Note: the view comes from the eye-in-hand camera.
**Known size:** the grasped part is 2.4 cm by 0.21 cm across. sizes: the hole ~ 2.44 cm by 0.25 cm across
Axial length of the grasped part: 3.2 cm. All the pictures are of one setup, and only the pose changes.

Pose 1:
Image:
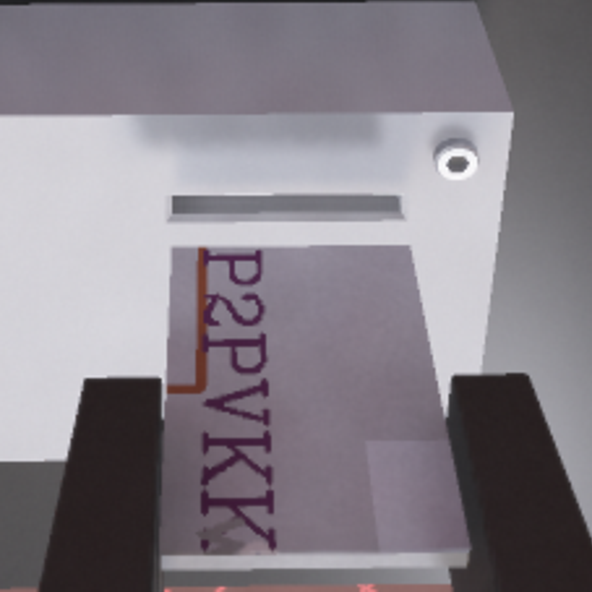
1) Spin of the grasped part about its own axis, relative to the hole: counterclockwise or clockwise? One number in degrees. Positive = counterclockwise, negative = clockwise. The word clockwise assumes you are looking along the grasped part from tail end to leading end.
0
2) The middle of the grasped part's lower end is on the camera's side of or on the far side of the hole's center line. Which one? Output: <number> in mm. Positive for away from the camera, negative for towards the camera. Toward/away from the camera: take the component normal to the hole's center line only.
0
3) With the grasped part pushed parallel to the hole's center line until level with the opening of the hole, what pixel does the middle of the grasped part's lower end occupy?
(287, 208)
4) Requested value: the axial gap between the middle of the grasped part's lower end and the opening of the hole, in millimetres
6 mm

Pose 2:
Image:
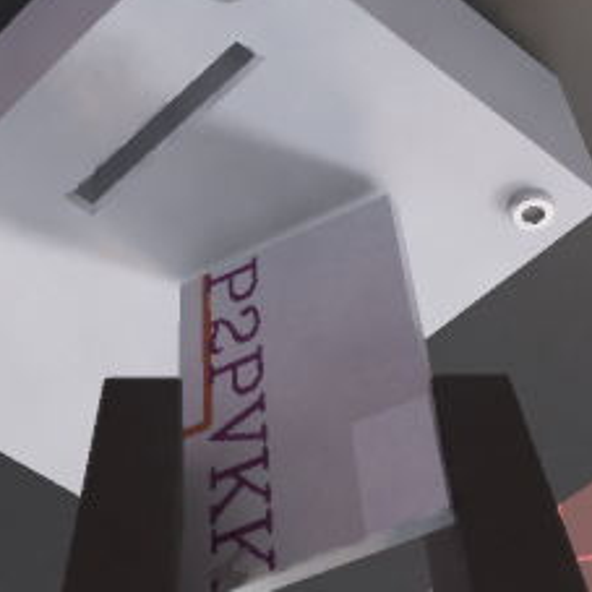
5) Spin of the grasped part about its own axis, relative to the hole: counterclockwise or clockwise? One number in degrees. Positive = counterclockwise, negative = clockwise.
-17
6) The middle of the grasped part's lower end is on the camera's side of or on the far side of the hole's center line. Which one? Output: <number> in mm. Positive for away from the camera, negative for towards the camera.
14
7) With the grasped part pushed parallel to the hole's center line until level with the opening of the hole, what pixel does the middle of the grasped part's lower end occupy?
(286, 237)
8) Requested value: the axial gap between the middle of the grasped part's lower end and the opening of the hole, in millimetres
1 mm

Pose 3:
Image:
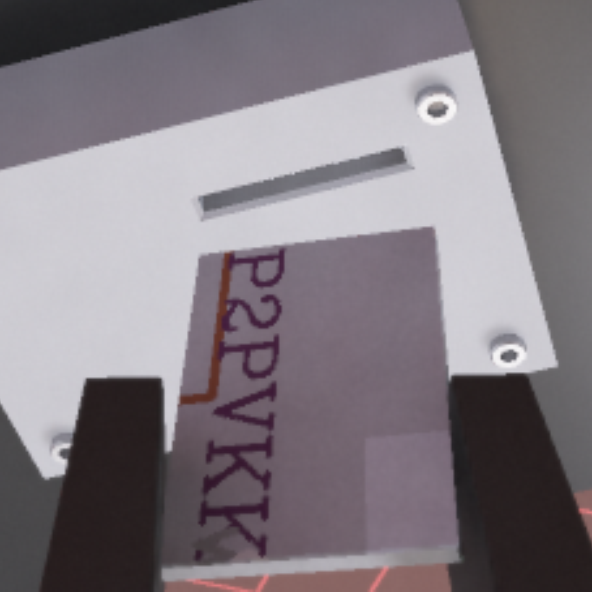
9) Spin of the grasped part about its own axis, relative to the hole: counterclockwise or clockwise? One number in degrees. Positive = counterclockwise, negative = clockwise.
-2
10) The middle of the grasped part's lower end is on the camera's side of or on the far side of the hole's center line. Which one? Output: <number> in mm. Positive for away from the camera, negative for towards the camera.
-6
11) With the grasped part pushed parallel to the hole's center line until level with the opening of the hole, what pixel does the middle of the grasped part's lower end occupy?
(305, 140)
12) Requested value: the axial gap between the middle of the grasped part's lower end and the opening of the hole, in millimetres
16 mm

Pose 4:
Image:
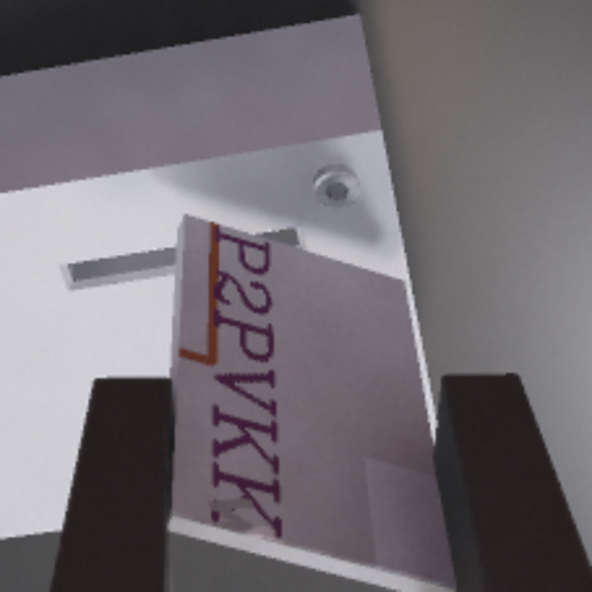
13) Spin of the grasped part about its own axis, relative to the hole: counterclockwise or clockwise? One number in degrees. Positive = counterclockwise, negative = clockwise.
-33
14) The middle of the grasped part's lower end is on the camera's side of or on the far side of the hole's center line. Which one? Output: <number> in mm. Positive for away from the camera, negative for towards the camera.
-3
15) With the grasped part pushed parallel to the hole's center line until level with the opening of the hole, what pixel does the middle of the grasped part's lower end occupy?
(291, 235)
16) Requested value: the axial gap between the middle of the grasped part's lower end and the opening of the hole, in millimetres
2 mm

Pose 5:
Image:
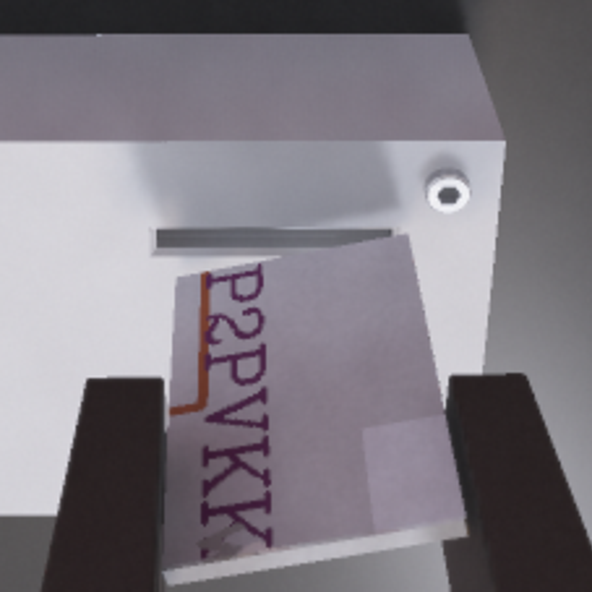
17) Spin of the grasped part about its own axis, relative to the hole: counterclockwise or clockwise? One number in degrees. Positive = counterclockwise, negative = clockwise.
13
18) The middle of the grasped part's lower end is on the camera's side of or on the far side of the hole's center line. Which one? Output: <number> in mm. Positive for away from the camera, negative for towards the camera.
1
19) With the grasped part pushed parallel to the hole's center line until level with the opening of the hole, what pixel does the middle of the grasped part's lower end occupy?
(292, 247)
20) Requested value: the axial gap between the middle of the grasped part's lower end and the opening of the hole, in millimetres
2 mm

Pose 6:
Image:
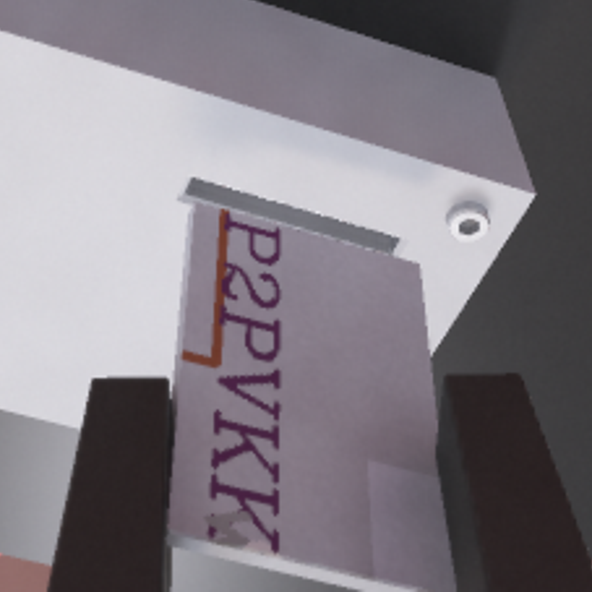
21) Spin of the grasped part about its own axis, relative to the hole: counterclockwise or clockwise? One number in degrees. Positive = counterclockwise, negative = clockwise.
2
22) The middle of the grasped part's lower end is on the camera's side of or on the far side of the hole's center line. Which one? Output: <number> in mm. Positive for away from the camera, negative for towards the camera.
-5
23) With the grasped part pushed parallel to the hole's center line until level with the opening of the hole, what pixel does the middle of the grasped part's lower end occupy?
(299, 184)
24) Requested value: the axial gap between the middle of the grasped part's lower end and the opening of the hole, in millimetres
8 mm
